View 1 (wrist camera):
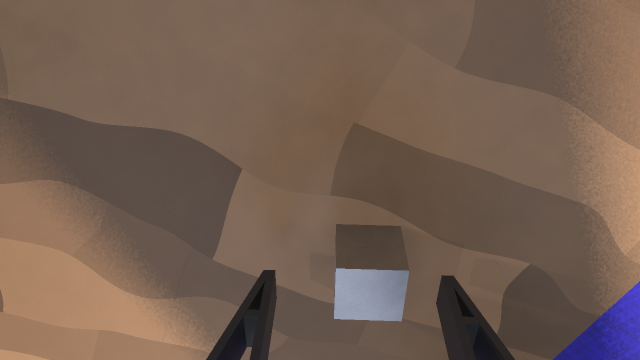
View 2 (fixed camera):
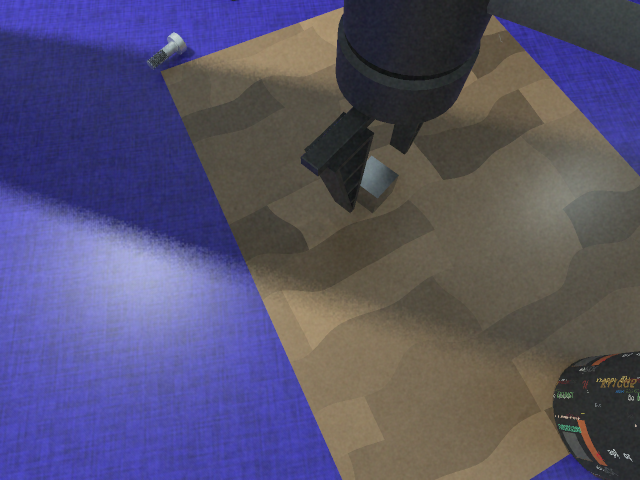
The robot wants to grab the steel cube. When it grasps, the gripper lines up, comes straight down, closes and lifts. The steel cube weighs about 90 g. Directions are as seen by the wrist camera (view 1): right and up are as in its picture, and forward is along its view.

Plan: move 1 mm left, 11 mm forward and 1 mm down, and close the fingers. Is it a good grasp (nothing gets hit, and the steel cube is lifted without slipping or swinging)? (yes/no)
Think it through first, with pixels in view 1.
Open fingertips: [276, 279] and [427, 284]
Their height above the table: 6 mm
Way in: clear.
The fingers overlap it by 17 mm from their tips.
Width at the pads: 22 mm
Once gripped, the pads press on it head-on.
Weight: about 90 g
Center of mass: [368, 271], 9 mm horizontally from the middle of where it's gripped
The pads can hold that.
Answer: yes

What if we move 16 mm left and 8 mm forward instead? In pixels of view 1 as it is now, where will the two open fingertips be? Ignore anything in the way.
[232, 279] and [386, 284]
